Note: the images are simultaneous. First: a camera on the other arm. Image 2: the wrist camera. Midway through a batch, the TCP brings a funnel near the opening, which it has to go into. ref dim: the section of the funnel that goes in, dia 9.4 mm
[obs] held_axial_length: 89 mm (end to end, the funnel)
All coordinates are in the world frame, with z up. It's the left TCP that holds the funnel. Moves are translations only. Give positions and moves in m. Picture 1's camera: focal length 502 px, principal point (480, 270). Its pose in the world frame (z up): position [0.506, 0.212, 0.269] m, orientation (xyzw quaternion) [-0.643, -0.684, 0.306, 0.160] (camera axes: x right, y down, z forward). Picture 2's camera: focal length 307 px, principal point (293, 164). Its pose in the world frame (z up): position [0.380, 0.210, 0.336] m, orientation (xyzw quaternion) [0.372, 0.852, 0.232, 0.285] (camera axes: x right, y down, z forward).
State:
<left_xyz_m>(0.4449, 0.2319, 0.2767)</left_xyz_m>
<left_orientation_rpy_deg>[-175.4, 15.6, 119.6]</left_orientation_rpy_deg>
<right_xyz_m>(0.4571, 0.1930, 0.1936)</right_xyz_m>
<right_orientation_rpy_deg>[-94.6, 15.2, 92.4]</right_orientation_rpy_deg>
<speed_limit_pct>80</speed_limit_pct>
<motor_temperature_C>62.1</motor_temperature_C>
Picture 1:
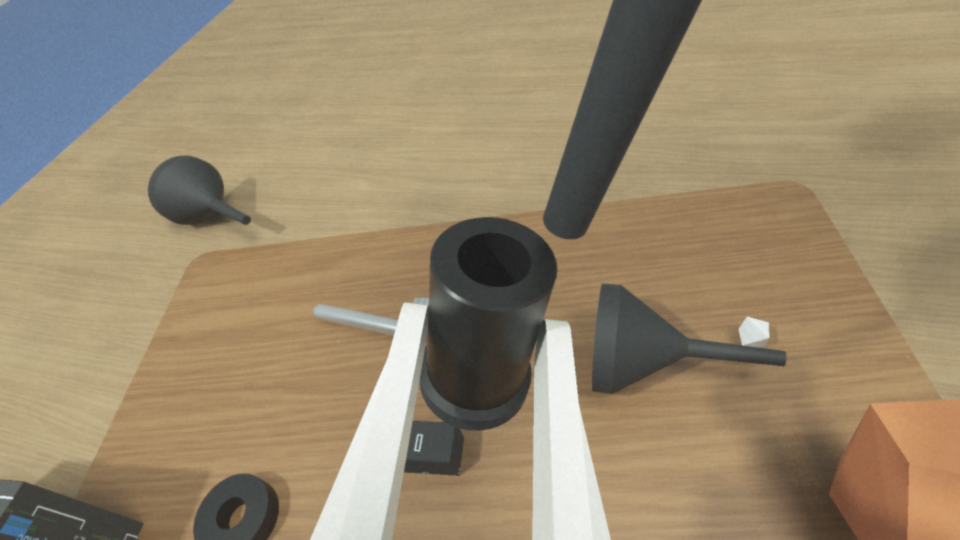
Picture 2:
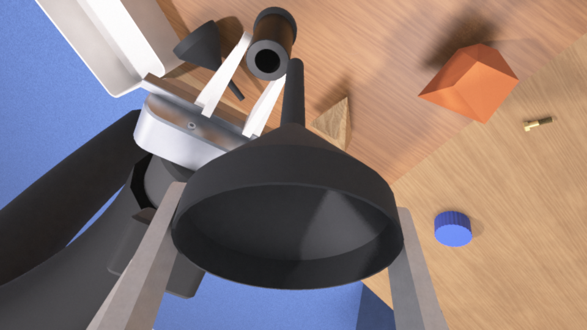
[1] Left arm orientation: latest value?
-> [-175.4, 15.6, 119.6]
